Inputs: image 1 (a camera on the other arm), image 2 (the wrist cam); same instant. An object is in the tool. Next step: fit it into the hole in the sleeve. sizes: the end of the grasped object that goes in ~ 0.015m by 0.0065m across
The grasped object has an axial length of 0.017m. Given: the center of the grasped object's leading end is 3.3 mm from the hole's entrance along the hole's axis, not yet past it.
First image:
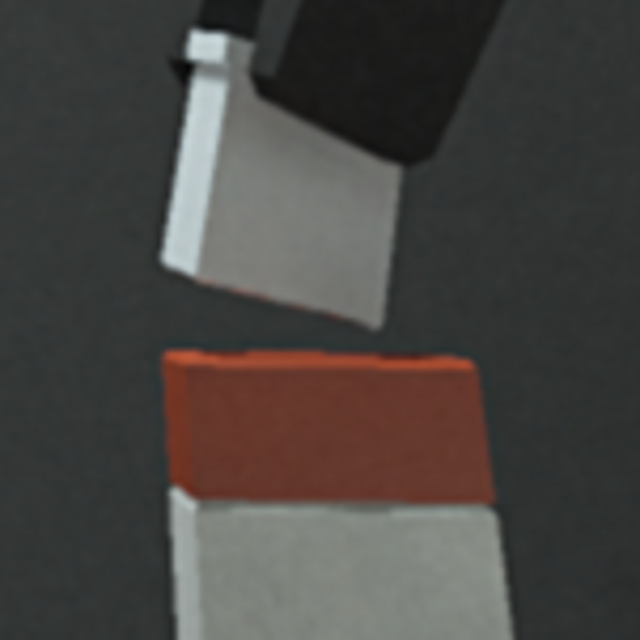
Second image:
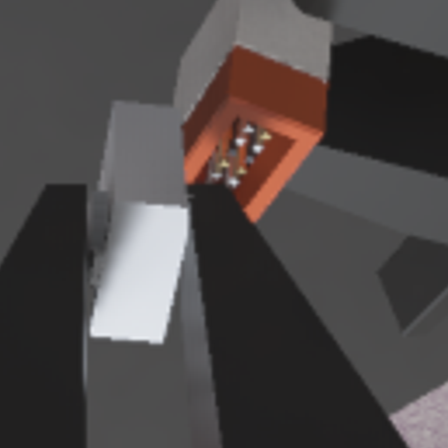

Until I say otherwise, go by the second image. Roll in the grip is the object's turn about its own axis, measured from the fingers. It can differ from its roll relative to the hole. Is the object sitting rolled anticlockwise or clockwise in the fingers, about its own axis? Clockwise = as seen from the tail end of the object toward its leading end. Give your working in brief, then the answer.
Across its leading end, its midline runs from [103, 159] to [166, 166]
Square in the fingers, that would run from [102, 163] to [167, 163]
So it's rolled about 8° clockwise
Final answer: clockwise
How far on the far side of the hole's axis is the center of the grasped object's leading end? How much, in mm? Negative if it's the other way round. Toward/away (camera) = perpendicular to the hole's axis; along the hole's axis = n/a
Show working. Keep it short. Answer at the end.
The second image: leading end at [134, 163], hole at [235, 172]
The first image: leading end at [269, 297], hole at [313, 355]
Let g be the gap along the axis, d the offset away from the second image's camera, and s the offset to the right in the second image
s ≈ -10.3 mm
In the second image it looks 0.5 mm out along the axis: 0.74 g + 0.67 d + 0.03 s = 0.5
In the first image it looks 3.7 mm out along the axis: 1.0 g - 0.02 d - 0.03 s = 3.7
Solving: g = 3.3 mm, d = -2.5 mm
Final answer: -2.5
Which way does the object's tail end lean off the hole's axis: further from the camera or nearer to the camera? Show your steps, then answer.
If it were straight, the object would be seen about 48° from end-on
It's seen about 37° from end-on
Its tail end leans 48 - 37 = 11° nearer to the camera, so its leading end points further from the camera
Final answer: nearer
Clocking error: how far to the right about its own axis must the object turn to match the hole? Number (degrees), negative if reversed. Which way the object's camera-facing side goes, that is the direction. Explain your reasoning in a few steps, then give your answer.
Across its leading end, its midline runs from [103, 159] to [166, 166]
Matched to the hole, that would run from [105, 153] to [164, 172]
So it's rolled about 14° to the left
Final answer: +14
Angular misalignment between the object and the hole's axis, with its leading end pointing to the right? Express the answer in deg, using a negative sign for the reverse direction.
-9
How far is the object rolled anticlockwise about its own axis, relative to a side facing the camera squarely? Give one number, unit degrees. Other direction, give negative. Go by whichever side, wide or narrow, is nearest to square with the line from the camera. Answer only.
-11
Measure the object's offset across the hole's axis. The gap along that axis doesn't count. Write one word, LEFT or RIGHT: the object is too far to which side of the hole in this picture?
LEFT
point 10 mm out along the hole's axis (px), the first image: [298, 193]
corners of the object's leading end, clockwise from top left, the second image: [113, 98], [179, 106], [155, 223], [93, 217]
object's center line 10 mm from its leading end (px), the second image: [137, 226]
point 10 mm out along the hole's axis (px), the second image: [224, 247]
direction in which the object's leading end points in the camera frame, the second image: [0.01, -0.55, 0.83]
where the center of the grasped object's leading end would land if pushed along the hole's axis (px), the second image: [139, 139]
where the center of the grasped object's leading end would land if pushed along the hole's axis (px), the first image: [273, 348]
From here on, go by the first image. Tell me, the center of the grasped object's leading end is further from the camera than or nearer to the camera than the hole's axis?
further
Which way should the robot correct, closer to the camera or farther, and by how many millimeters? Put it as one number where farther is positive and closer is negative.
-10.2 mm
